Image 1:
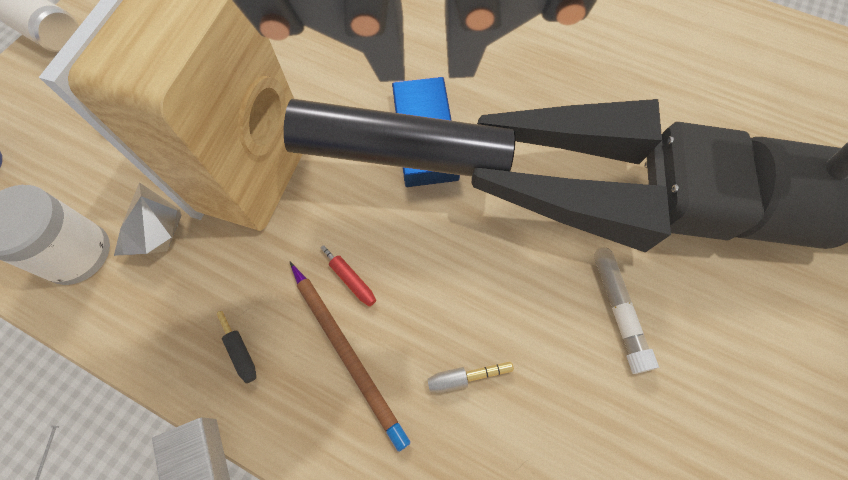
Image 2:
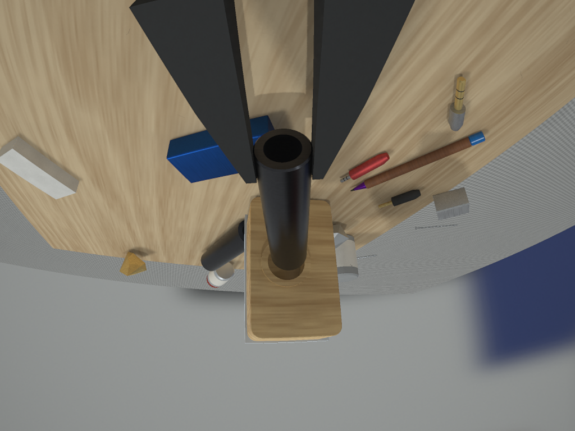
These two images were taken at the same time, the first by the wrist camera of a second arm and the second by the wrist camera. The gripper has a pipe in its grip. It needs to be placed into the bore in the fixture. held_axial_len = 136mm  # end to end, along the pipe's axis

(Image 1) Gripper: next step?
Swing the pipe's rear end 8° down in the image and 12° towards the camera, pivoting on its leading end. Move the pipe 3 mm towards the camera. Then slide it straight in.
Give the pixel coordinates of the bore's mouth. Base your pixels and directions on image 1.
[265, 117]
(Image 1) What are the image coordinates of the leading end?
[291, 125]
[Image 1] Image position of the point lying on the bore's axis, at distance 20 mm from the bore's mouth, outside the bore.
[295, 125]
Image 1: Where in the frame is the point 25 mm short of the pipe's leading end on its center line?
[331, 131]
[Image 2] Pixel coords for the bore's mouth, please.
[286, 261]
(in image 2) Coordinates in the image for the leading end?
[288, 253]
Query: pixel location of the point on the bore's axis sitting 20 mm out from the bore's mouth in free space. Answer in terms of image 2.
[290, 255]
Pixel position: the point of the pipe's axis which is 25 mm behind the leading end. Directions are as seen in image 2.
[288, 241]
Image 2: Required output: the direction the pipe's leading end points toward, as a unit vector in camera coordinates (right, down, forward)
[0.03, 0.52, 0.85]
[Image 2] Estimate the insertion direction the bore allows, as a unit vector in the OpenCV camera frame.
[-0.19, 0.43, 0.88]
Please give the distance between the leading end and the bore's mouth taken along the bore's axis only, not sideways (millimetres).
16
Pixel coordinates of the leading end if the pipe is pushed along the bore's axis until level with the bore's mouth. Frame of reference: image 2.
[285, 258]
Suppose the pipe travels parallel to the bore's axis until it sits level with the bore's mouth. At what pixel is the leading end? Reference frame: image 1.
[267, 119]
